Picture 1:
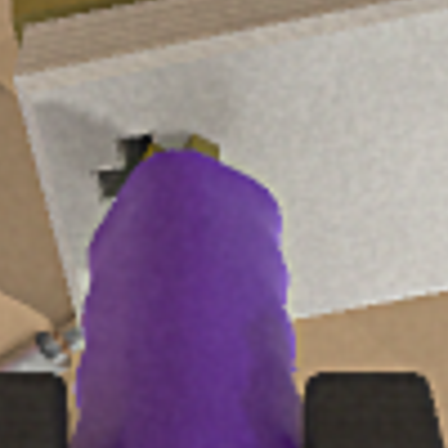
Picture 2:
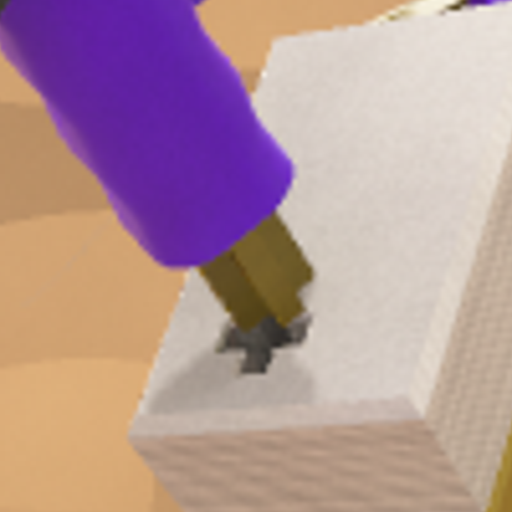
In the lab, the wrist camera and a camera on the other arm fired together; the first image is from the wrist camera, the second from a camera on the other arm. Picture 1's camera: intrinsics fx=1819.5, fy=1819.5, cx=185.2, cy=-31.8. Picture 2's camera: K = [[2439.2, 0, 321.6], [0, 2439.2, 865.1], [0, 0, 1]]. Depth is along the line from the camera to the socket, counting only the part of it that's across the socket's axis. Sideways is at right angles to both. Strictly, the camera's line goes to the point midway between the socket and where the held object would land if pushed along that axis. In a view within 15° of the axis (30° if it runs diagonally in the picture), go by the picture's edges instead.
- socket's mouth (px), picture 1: (145,179)
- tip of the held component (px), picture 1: (183,172)
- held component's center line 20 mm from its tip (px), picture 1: (184,269)
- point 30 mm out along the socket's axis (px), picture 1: (137,333)
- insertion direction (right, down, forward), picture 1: [0.00, -0.32, 0.95]
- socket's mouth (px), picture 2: (263,332)
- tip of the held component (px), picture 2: (274,298)
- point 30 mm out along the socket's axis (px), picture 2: (107,102)
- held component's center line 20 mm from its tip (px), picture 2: (176,148)
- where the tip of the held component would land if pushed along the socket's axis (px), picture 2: (275,299)
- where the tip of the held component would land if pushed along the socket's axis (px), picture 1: (183,171)

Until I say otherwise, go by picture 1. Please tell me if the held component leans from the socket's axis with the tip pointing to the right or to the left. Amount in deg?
0 degrees

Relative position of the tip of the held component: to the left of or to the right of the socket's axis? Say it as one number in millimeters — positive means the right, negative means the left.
3.8

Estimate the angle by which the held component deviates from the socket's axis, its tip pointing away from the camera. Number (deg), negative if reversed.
0

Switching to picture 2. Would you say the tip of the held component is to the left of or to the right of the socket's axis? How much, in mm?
2.6 mm right

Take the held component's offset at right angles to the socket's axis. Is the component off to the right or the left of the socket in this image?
The right
